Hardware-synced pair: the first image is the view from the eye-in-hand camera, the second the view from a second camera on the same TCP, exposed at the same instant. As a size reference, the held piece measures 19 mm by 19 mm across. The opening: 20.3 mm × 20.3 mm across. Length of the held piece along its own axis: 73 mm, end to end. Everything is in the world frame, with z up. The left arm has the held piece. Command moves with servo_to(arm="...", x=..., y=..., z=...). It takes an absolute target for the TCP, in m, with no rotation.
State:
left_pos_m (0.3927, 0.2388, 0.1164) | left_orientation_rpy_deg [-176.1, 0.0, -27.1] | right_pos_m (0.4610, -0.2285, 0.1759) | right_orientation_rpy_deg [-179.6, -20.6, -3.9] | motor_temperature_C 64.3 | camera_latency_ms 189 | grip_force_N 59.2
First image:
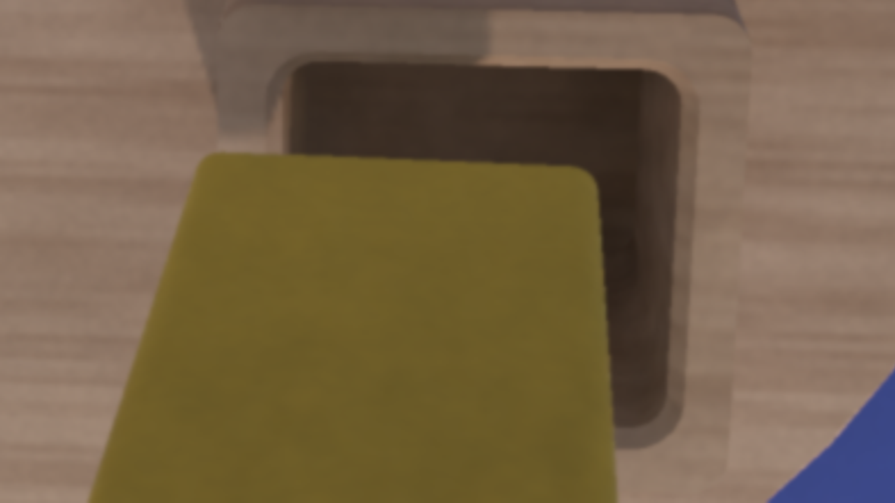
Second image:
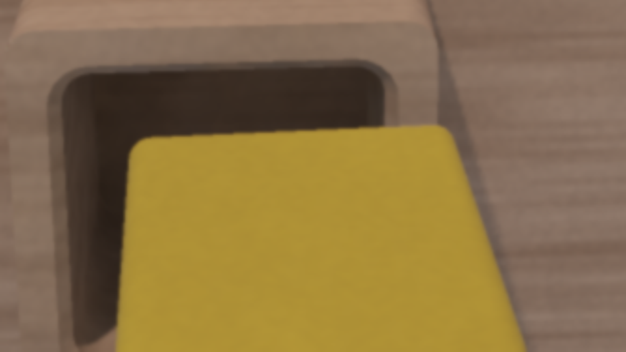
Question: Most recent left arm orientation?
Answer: [-176.1, 0.0, -27.1]
